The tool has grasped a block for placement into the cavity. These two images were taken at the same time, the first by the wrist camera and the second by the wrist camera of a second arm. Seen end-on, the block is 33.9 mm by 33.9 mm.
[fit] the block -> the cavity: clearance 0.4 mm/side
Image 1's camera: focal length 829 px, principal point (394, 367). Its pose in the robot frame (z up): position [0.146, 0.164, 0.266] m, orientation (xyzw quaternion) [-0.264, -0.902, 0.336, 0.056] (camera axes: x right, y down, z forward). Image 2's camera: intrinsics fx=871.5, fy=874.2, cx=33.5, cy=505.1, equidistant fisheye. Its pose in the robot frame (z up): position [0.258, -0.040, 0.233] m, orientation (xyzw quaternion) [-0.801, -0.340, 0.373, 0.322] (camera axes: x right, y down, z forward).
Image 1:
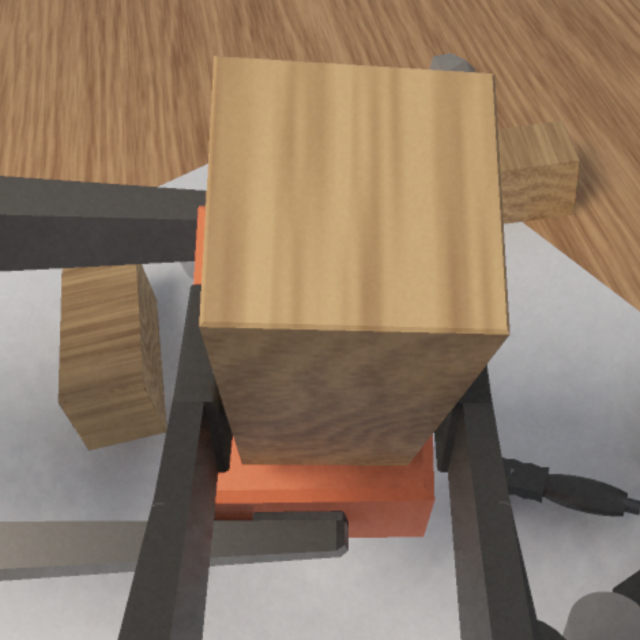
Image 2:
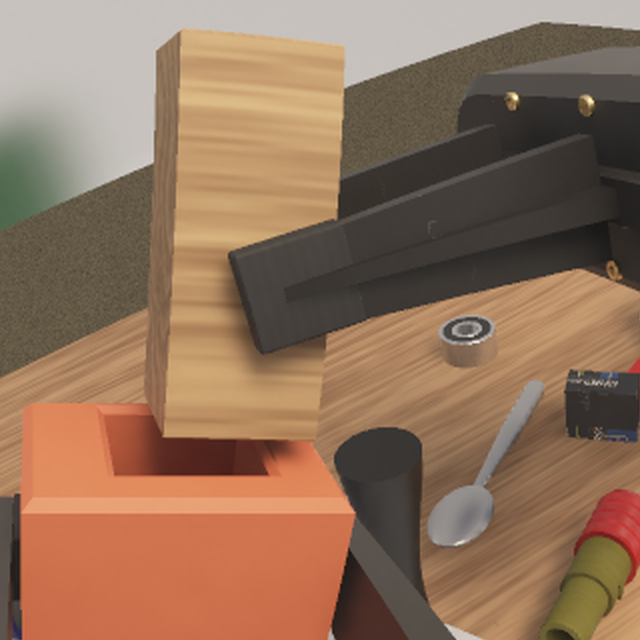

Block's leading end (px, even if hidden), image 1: (326, 386)
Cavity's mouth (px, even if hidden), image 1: (326, 351)
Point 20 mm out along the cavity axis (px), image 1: (318, 319)
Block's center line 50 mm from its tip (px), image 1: (340, 300)
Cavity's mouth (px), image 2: (183, 438)
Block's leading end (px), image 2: (224, 417)
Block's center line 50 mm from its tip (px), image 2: (239, 200)
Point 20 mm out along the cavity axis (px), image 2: (189, 357)
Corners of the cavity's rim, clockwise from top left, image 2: (103, 408), (239, 409), (272, 473), (115, 472)
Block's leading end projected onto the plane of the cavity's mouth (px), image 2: (222, 437)
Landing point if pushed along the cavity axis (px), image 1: (328, 392)
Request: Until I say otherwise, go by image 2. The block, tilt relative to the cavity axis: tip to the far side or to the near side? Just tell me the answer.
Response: Near side
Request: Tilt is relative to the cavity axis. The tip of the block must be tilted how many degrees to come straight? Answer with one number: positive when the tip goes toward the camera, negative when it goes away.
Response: -7°
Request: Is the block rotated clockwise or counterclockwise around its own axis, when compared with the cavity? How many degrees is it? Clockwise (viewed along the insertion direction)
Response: 0°
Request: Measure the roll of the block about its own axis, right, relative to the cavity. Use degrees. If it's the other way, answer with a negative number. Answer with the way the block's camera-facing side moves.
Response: 0
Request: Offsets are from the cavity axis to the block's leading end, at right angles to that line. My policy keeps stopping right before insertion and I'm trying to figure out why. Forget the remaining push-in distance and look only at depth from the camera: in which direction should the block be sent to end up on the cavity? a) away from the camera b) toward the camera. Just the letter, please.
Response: b
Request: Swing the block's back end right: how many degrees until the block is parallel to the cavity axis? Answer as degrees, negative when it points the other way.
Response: 1
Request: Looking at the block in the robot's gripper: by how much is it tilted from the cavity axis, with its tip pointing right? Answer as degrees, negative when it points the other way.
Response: 1
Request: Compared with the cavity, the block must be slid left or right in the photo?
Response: Left
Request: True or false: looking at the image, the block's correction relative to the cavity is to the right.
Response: False
